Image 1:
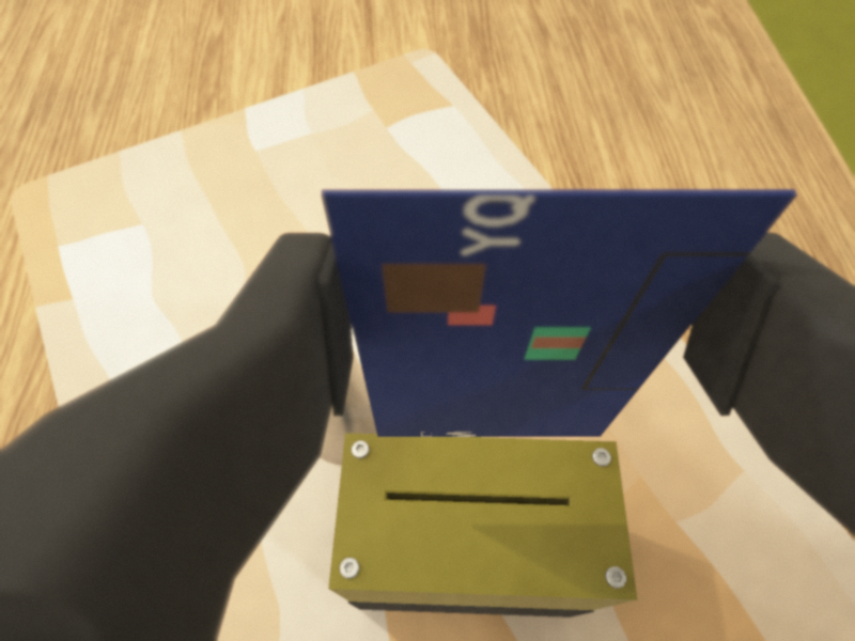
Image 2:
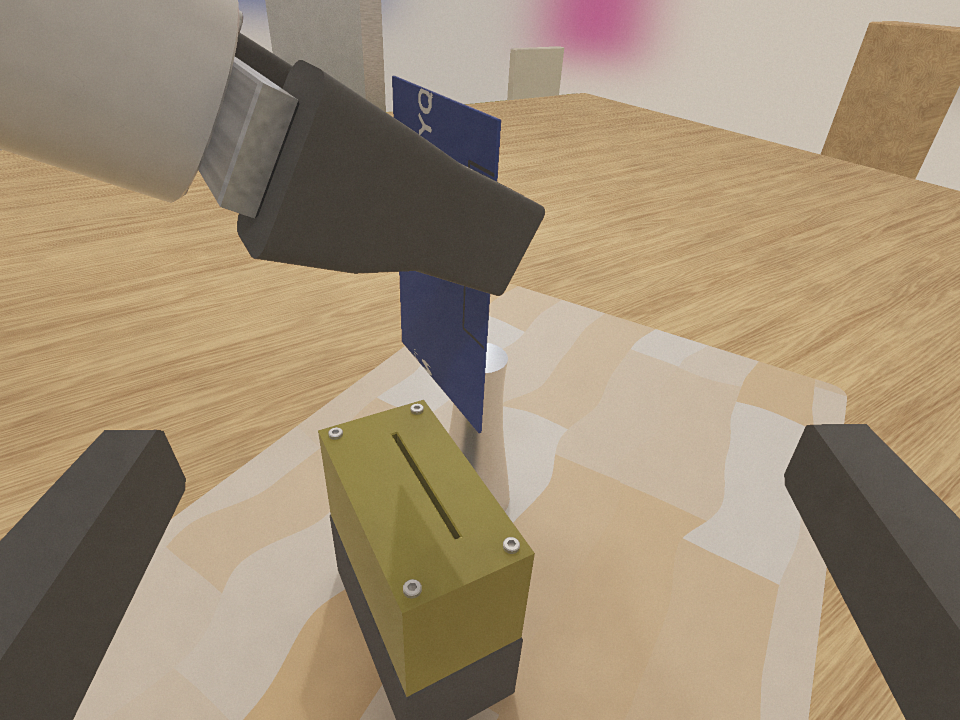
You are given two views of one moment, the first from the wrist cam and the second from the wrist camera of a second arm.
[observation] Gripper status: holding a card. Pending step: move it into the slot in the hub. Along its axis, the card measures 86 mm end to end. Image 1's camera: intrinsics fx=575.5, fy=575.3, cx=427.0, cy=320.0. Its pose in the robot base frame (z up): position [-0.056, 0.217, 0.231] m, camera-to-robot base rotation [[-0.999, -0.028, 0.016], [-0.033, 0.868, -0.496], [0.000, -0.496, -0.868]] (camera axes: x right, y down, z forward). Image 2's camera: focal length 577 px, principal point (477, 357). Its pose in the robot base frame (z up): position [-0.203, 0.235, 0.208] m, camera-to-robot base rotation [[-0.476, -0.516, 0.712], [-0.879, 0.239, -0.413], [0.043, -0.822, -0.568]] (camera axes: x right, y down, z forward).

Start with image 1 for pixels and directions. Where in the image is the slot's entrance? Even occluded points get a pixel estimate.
(477, 498)
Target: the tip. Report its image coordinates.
(488, 435)
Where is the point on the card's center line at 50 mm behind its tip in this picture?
(516, 339)
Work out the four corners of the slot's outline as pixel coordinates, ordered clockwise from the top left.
(387, 492), (568, 498), (569, 505), (386, 499)
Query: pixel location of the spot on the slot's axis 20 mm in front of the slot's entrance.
(483, 481)
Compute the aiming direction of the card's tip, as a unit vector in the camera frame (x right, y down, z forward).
[0.00, 0.50, 0.87]
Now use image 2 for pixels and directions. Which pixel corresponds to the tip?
(437, 383)
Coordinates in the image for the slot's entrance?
(422, 480)
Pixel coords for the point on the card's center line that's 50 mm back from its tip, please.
(438, 237)
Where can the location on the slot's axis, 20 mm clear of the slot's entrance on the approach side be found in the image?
(422, 439)
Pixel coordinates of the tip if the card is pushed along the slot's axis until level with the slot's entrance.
(437, 474)
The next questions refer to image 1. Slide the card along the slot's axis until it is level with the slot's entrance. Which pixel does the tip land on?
(476, 479)
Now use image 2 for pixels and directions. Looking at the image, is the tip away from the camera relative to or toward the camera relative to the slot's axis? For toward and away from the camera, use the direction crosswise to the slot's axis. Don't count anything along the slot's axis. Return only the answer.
Away
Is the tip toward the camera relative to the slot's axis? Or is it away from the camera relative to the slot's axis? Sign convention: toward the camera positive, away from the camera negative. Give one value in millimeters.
-2.8
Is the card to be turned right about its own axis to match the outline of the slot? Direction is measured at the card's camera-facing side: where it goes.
No
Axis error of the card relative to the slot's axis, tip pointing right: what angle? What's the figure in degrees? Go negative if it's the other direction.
0
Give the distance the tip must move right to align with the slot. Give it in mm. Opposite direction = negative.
-5.1
